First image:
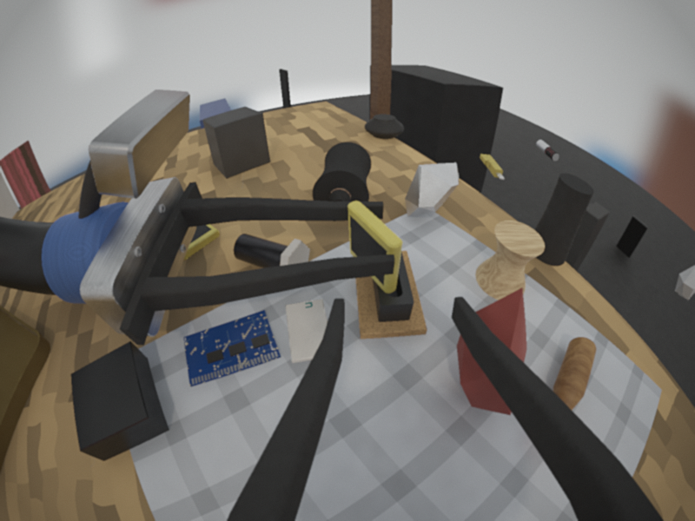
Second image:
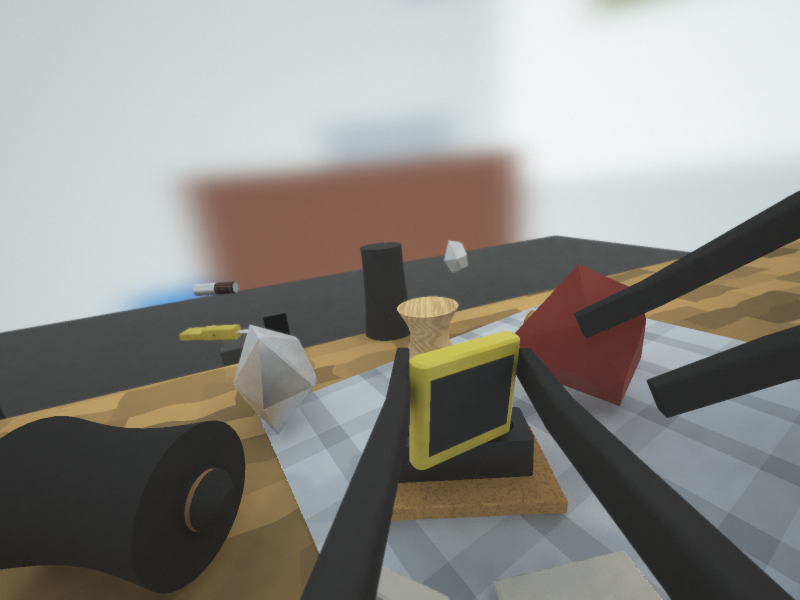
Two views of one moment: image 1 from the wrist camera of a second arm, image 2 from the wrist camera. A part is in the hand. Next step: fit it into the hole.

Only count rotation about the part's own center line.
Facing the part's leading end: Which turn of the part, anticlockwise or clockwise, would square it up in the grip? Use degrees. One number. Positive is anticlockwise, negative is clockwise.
30
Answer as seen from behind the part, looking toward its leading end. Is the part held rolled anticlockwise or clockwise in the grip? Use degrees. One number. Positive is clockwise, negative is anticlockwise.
-30
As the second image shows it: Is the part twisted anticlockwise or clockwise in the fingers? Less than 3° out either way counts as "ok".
anticlockwise
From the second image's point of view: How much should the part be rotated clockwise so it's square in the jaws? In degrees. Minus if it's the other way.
30
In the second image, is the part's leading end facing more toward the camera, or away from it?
away
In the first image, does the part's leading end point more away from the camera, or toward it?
away
